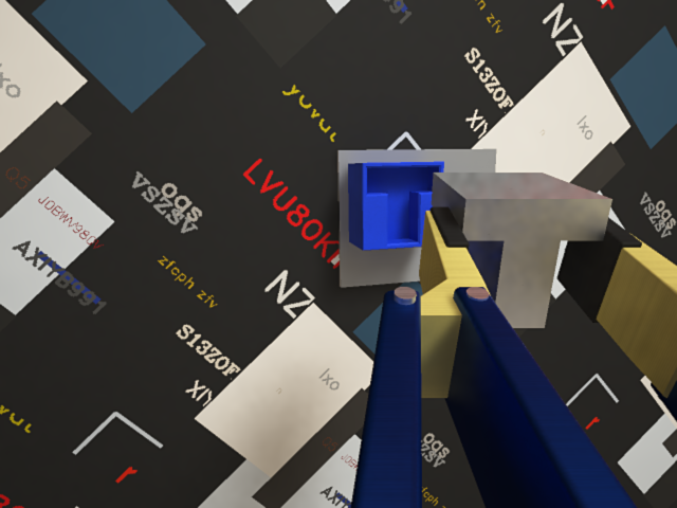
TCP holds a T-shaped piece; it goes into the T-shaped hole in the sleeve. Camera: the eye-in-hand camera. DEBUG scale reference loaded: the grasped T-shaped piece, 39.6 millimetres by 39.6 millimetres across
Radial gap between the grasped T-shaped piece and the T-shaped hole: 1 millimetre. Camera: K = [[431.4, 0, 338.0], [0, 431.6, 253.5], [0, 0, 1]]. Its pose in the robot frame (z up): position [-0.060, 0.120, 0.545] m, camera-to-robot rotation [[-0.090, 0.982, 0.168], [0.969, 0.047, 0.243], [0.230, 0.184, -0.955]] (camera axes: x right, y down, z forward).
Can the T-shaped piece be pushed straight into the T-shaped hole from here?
Not yet. Tilt the T-shaped piece's rear end 12 deg up in the image and 11 deg farther from the camera, pivoting on its leading end. Shift the T-shaped piece 0.0010 m up in the image. Then guide it straight in.

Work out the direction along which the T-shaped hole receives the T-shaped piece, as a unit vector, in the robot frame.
[0.00, 0.00, -1.00]

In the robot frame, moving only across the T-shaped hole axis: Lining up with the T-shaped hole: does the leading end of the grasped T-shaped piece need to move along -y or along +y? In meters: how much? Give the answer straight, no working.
-y, 0.0005 m

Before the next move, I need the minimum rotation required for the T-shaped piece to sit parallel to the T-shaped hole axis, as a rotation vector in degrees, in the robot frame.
[-12, -11, 0]

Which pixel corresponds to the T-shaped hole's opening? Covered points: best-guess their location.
[403, 205]

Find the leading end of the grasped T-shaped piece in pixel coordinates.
[481, 224]

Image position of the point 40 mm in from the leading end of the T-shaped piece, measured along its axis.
[524, 263]

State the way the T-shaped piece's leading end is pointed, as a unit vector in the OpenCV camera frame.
[0.00, -0.35, 0.94]

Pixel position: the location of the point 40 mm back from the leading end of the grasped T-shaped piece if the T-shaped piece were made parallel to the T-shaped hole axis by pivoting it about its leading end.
[557, 241]

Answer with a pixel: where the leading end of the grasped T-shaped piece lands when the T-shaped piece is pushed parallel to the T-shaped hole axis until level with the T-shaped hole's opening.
[404, 208]
